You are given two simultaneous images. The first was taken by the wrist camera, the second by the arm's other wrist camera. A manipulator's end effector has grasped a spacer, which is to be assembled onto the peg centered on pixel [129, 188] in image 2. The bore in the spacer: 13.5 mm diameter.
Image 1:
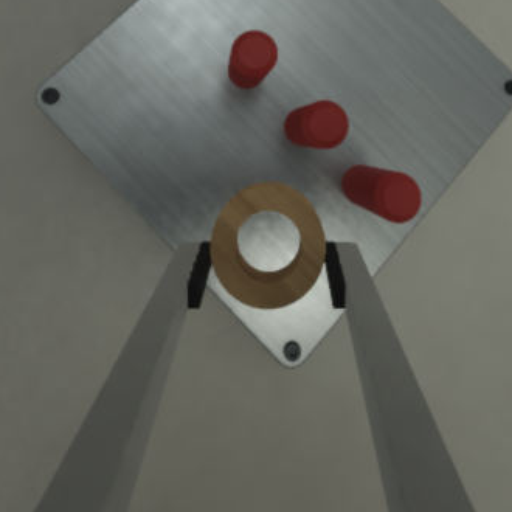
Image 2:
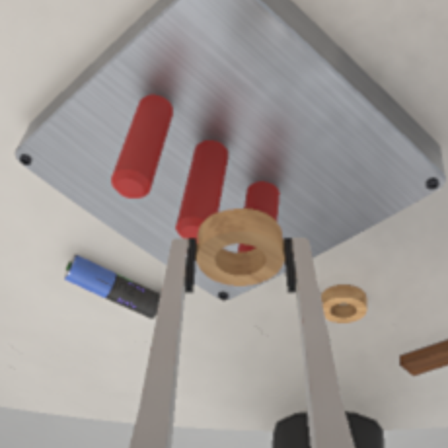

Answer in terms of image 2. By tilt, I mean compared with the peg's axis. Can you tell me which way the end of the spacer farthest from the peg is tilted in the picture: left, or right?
Right
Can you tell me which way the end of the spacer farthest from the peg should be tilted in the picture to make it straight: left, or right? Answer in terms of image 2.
Left
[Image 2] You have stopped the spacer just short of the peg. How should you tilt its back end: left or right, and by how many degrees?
Left, 6°
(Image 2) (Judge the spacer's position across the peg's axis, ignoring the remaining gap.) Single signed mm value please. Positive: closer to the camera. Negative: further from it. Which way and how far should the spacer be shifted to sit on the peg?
-13.2
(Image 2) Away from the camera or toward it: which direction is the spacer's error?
Toward the camera.
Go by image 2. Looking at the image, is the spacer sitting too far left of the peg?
No
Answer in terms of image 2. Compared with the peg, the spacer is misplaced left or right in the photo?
Right
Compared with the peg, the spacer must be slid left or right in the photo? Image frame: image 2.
Left
